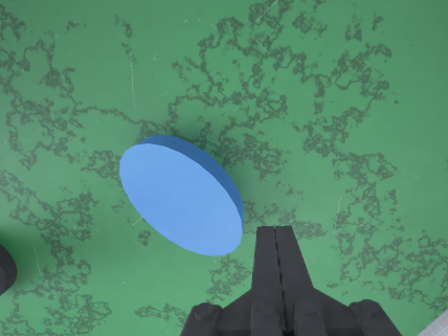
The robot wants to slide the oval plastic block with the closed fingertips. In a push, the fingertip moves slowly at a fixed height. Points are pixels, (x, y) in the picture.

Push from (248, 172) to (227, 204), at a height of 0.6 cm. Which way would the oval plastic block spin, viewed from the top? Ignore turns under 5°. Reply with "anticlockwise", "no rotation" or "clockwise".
clockwise
